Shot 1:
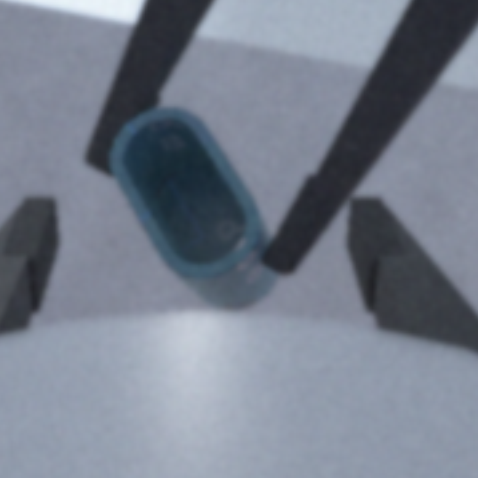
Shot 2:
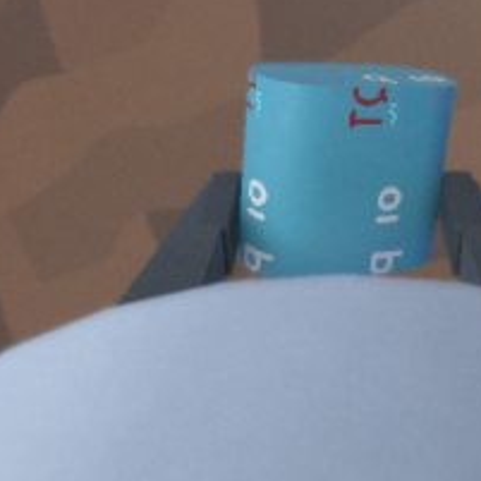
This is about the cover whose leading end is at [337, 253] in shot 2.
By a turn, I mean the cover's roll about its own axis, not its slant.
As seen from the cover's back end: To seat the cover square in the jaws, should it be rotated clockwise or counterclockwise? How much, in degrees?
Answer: Clockwise, 28°
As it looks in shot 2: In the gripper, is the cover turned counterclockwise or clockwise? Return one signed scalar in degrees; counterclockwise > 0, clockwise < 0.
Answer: 28
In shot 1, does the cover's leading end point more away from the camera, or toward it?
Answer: Toward
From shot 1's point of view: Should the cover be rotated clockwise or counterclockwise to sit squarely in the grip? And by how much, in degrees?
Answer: Counterclockwise, 28°
